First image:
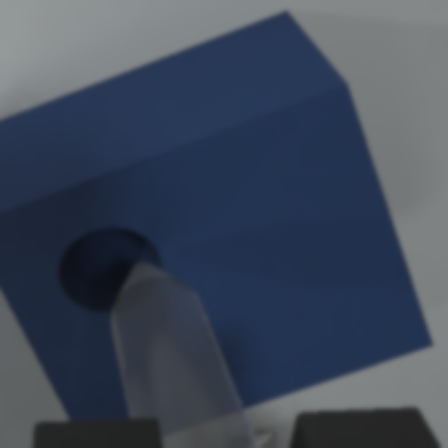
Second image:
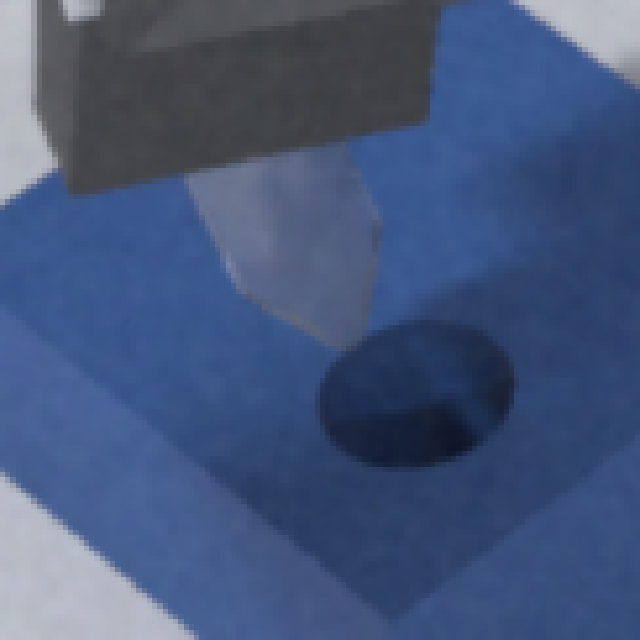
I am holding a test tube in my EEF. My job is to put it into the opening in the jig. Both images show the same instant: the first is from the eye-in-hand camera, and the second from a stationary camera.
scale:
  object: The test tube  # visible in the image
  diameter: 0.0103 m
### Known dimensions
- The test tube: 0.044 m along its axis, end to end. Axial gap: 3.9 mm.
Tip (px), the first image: [143, 271]
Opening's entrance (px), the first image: [110, 271]
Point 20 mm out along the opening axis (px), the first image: [136, 412]
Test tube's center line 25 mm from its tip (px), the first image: [190, 429]
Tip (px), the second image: [347, 335]
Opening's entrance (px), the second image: [416, 393]
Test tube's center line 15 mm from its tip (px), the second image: [279, 192]
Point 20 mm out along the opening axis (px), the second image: [380, 181]
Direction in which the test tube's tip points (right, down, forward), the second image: [0.23, 0.75, 0.62]
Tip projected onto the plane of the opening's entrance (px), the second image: [355, 375]
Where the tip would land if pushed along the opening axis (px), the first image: [137, 249]

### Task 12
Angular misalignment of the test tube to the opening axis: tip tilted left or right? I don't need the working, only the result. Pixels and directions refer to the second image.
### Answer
Right

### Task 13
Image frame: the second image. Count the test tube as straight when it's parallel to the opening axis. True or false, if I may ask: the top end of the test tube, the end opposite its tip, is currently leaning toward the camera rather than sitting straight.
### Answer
True

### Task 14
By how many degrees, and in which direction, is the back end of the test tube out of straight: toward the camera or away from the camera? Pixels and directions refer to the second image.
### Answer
2°, toward the camera

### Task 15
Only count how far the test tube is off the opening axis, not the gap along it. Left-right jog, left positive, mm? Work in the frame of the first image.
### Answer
4.0 mm

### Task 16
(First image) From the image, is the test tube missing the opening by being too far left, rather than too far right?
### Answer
No
